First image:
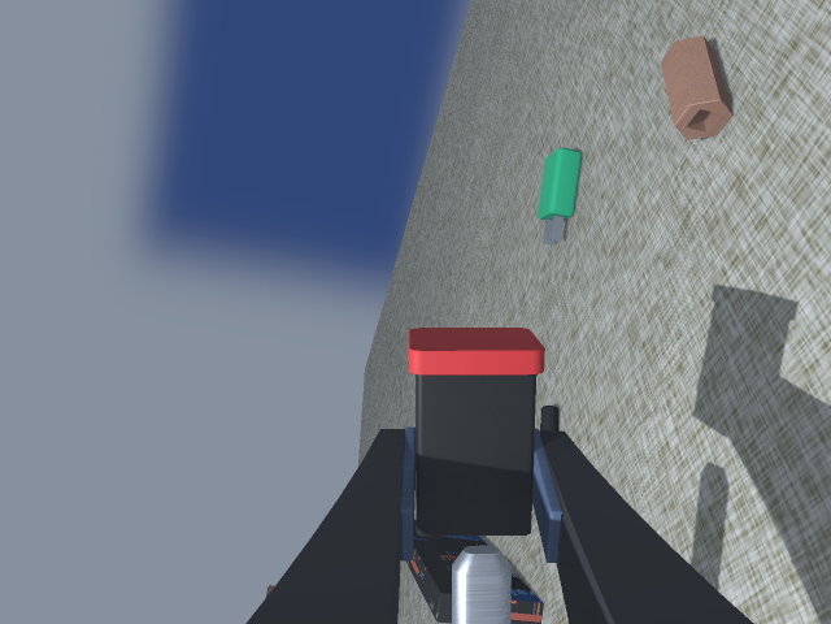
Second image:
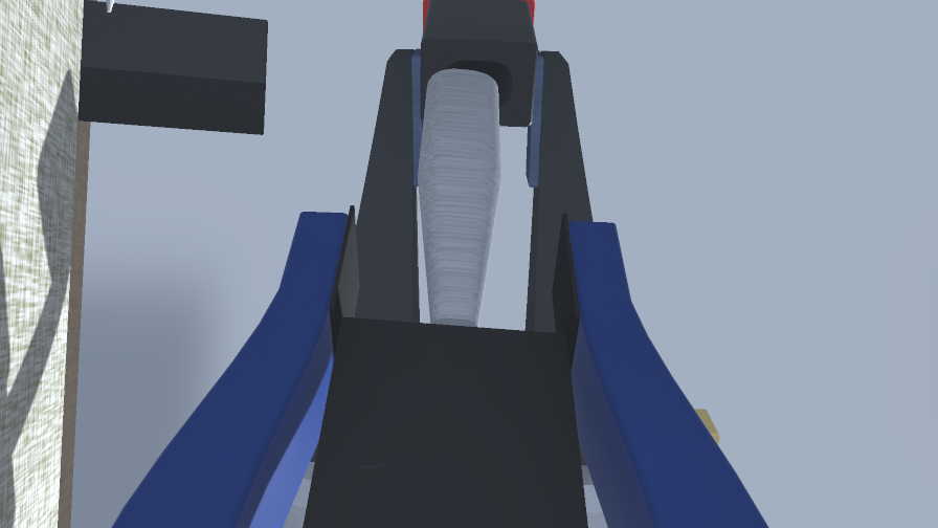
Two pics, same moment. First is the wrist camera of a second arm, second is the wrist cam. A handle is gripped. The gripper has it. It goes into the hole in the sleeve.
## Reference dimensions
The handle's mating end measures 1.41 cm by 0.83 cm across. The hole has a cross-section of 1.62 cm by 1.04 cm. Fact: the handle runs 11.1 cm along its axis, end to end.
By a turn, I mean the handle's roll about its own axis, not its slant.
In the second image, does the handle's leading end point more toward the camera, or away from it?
away
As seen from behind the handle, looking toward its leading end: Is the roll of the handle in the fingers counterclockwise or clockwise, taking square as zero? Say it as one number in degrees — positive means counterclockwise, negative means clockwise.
-3
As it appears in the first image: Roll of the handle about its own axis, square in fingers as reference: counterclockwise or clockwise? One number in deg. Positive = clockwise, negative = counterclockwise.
-3
